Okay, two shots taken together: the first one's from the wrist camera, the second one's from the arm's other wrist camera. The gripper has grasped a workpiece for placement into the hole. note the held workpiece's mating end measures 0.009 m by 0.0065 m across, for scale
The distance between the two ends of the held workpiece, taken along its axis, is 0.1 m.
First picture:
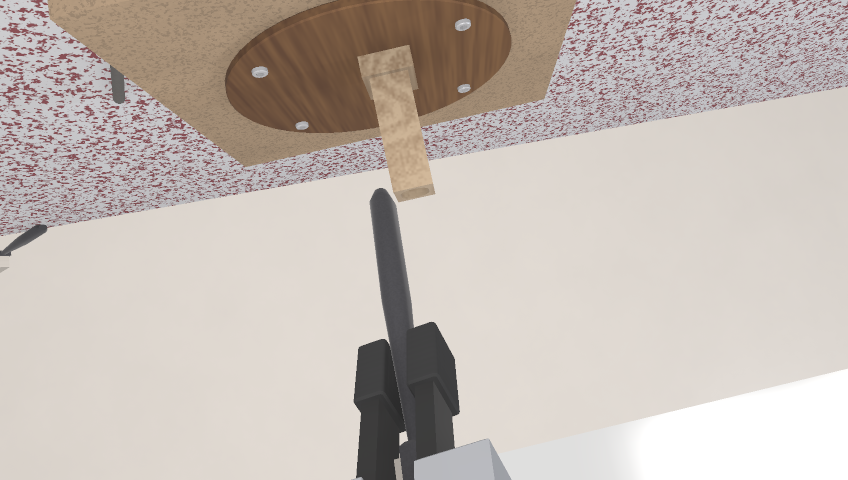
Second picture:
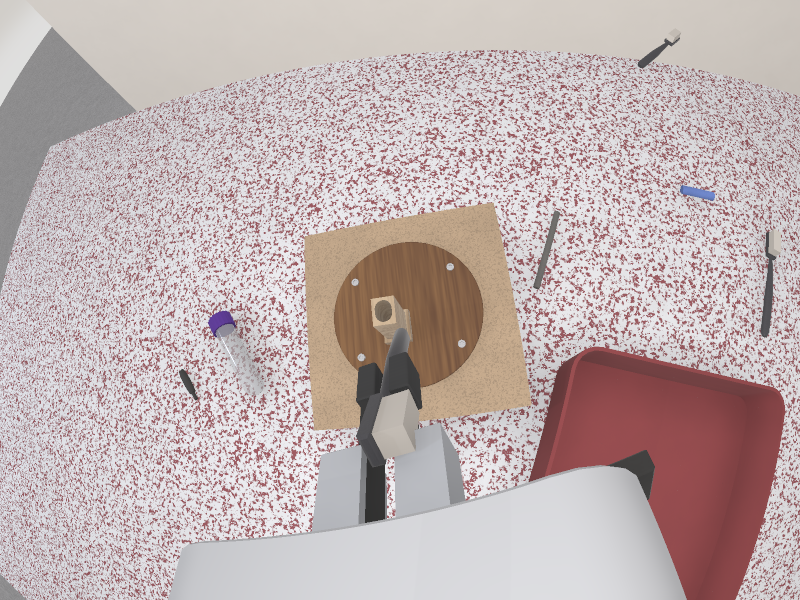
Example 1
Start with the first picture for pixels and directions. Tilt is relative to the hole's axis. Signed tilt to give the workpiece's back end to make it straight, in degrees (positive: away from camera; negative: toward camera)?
+30°
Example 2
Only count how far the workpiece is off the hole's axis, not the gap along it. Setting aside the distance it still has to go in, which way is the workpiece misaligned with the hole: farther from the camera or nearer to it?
Nearer
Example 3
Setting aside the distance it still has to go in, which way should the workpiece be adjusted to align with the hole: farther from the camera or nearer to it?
Farther
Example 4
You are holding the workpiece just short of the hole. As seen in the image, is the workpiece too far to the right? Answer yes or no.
No
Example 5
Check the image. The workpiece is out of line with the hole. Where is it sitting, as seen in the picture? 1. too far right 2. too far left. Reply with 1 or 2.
2
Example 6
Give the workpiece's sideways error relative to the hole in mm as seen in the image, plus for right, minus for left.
-9.7 mm
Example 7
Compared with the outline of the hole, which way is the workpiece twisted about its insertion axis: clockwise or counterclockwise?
It's twisted counterclockwise.
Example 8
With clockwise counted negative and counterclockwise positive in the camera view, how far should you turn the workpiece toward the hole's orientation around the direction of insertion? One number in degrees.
-12°
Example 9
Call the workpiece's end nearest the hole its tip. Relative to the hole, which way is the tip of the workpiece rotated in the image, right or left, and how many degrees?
Right, 2 degrees
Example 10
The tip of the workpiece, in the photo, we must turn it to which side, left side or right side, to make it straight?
left
